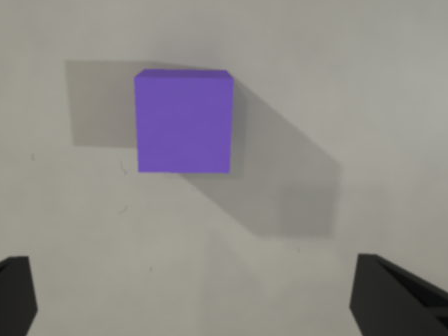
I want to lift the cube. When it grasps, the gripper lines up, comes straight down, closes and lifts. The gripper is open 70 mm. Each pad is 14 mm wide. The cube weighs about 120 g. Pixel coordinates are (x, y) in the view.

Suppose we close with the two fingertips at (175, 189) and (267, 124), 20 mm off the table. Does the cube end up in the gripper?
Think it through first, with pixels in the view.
Way in: clear.
The fingers overlap it by 30 mm from their tips.
They meet a corner or a slope.
That's too steep for friction to hold.
Answer: No.
